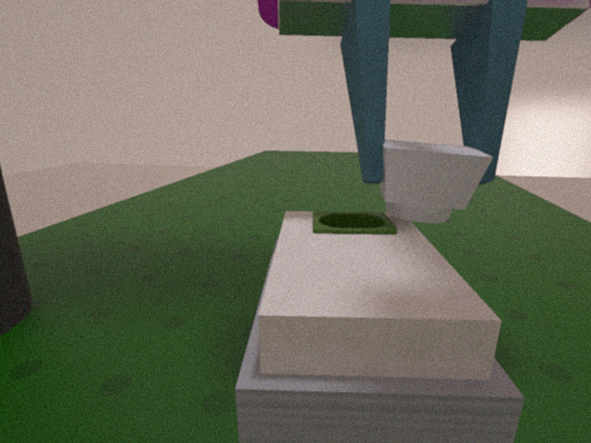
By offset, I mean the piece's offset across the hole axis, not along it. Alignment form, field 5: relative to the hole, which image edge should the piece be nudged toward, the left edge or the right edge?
Left edge
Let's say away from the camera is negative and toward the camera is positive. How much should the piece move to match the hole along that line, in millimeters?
+10.2 mm
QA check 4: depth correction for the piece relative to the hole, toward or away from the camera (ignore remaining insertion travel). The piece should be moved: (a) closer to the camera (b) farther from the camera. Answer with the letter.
a
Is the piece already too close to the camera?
No
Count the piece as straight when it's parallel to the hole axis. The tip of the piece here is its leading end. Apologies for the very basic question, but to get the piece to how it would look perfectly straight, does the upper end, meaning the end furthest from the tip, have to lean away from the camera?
Yes
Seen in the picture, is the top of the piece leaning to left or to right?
right
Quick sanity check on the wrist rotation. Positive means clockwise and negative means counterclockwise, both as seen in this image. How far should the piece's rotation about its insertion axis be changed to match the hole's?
-3°
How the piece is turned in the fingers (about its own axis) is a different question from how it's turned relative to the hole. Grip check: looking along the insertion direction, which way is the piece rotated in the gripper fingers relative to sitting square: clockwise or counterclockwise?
Clockwise
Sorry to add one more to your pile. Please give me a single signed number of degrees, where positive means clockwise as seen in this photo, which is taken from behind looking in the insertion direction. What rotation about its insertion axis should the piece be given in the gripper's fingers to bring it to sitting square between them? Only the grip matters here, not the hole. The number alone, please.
-7
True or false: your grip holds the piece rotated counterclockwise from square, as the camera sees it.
False
